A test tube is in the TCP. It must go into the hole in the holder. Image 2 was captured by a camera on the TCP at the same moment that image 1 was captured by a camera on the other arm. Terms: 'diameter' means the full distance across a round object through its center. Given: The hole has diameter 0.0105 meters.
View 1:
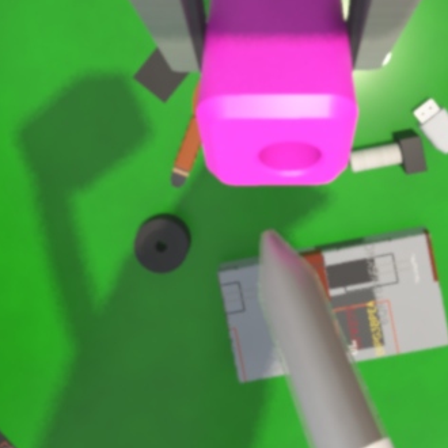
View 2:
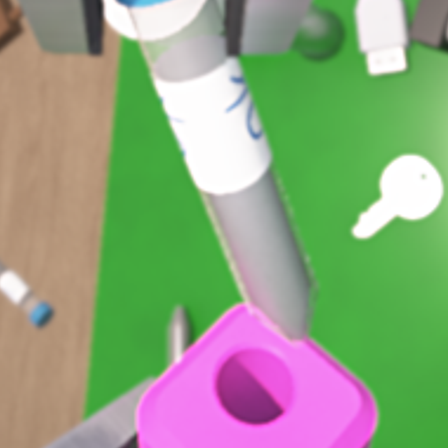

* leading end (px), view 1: (267, 233)
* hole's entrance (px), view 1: (289, 159)
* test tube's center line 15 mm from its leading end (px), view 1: (306, 334)
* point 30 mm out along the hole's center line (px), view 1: (295, 378)
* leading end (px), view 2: (299, 340)
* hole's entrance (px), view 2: (255, 382)
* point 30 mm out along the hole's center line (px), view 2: (263, 249)
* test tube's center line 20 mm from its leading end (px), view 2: (254, 221)
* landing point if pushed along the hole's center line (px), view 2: (294, 382)
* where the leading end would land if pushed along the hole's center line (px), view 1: (267, 170)
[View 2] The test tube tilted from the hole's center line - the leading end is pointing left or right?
right
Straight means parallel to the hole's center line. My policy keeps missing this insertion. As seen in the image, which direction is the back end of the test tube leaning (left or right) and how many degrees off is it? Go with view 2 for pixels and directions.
Left, 19 degrees
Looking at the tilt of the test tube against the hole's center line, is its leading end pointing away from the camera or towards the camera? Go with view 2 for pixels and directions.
towards
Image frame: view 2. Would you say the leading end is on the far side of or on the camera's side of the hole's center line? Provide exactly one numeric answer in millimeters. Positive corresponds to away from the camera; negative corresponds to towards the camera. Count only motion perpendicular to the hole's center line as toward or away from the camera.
1
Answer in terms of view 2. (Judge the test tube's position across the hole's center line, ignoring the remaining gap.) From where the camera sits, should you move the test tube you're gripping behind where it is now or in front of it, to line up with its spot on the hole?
In front
